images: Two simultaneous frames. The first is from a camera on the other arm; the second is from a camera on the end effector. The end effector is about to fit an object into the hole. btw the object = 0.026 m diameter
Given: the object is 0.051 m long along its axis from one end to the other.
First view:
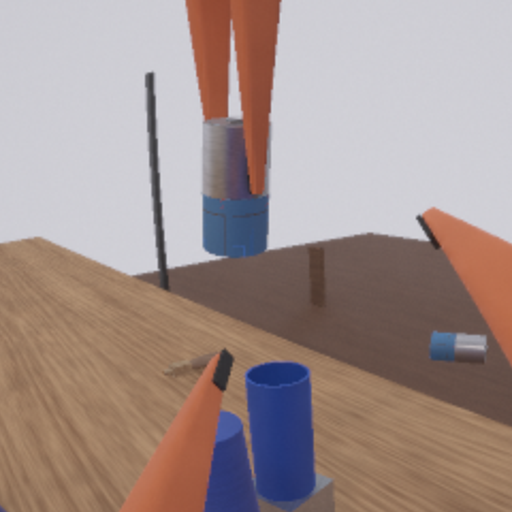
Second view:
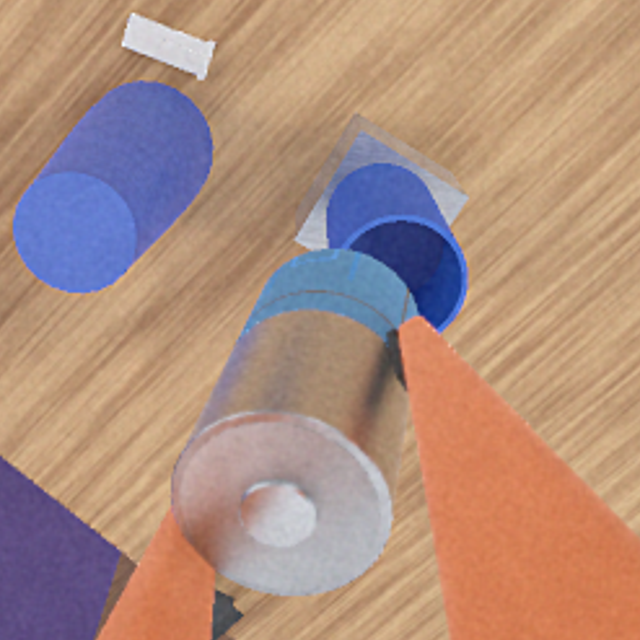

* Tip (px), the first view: (235,246)
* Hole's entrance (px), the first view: (277,373)
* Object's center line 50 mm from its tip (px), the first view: (237,121)
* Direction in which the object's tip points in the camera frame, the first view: [-0.06, 0.90, 0.42]
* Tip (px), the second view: (336,326)
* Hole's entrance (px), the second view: (399,282)
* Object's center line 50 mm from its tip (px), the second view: (279,510)
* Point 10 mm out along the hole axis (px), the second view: (403,296)
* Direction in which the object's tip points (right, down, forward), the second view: [0.16, -0.50, 0.85]
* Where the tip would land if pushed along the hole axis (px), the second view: (329,232)
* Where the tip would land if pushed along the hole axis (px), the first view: (246,386)
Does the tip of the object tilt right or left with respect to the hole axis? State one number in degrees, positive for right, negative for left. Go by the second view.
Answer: 10
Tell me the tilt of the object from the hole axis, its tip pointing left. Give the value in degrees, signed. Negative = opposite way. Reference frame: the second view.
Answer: -10
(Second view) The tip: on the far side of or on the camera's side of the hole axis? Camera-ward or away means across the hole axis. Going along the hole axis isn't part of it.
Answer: Camera's side
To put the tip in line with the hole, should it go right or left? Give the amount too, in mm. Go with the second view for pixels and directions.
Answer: Right, 12.6 mm
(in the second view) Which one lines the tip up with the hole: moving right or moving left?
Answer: Right
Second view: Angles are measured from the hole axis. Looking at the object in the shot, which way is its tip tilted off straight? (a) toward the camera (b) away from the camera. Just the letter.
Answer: a
